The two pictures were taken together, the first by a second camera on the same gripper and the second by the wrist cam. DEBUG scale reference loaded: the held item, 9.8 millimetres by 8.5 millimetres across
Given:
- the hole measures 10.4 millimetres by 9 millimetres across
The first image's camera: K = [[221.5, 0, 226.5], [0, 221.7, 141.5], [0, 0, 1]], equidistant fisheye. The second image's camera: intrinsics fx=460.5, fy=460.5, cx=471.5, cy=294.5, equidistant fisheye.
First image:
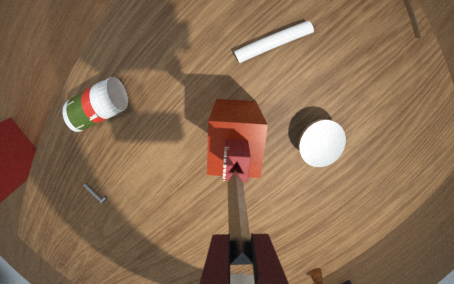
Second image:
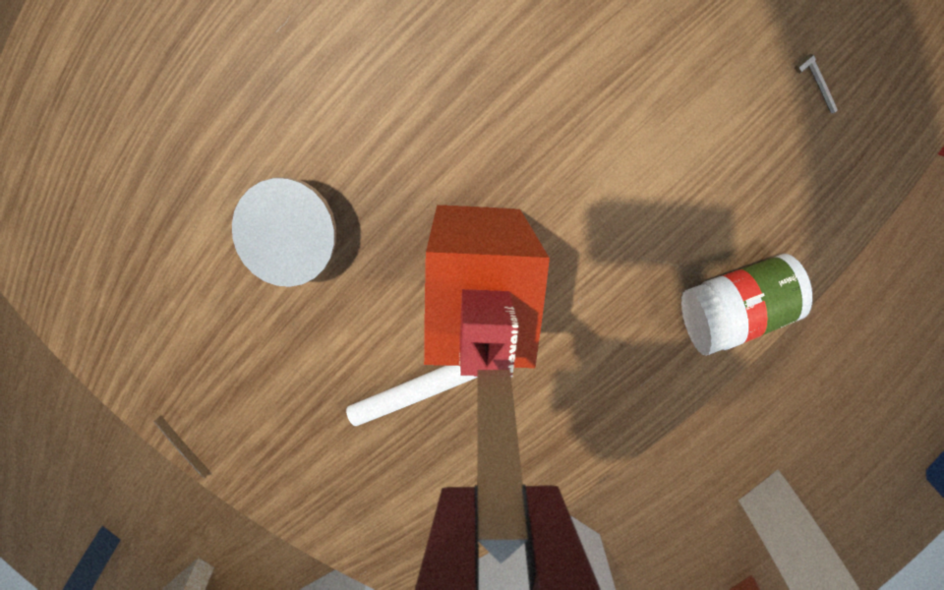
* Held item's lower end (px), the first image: (235, 178)
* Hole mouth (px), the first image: (236, 169)
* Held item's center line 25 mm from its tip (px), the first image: (237, 203)
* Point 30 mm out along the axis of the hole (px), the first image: (236, 195)
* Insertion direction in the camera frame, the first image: [0.03, -0.38, 0.92]
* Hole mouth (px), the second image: (488, 352)
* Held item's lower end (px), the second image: (493, 377)
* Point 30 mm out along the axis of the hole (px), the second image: (494, 406)
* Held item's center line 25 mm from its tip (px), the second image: (496, 429)
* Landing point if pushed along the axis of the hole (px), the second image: (491, 355)
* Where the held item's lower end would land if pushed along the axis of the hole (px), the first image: (235, 167)
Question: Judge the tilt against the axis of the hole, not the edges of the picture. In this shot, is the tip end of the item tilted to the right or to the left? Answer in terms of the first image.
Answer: It's tilted to the left.
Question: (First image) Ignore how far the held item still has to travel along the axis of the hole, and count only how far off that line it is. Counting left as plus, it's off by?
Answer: 0.8 mm
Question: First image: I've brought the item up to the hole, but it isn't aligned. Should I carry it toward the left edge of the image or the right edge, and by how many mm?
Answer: The right edge, 0.8 mm
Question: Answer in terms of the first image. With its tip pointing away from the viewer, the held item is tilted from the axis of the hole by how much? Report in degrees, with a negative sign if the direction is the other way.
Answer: -0.5
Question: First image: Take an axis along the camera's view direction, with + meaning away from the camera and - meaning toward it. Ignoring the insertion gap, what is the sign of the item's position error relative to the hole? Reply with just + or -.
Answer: -
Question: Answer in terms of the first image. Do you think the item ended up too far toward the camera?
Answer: Yes
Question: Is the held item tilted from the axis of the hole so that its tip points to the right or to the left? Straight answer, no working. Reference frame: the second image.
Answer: Right
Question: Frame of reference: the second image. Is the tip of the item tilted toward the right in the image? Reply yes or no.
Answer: yes
